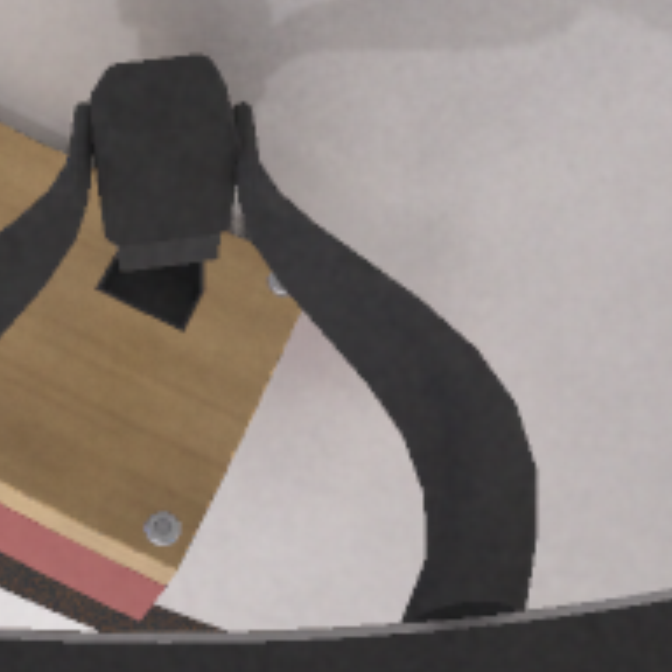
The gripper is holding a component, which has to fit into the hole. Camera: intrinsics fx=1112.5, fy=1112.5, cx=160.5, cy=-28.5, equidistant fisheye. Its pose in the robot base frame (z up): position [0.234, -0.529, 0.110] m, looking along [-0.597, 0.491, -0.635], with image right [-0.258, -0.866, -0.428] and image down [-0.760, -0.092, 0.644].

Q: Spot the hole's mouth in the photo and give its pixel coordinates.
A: (156, 277)
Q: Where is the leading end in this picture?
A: (163, 232)
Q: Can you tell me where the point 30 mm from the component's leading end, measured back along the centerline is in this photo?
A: (163, 124)
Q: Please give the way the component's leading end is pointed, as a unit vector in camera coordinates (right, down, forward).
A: [0.00, 0.70, 0.72]
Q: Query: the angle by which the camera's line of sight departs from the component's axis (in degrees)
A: 30.9°
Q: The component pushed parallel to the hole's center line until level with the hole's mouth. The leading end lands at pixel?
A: (146, 297)
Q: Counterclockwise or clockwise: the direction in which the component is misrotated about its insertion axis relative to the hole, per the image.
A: counterclockwise
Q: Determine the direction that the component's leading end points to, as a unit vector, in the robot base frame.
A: [-0.96, 0.29, -0.01]
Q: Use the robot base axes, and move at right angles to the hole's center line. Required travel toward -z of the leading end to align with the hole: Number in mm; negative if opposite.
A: 4.7
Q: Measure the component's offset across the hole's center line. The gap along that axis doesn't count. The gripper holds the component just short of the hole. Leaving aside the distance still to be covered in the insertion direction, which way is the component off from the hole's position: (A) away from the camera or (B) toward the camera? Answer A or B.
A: B
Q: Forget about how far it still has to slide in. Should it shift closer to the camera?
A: No
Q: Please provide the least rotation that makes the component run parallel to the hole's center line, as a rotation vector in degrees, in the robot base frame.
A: [0, 0, -8]
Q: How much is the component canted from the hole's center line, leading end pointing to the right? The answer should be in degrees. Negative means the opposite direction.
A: 7.4
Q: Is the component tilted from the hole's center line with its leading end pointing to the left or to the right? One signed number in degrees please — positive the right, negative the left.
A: 7.4
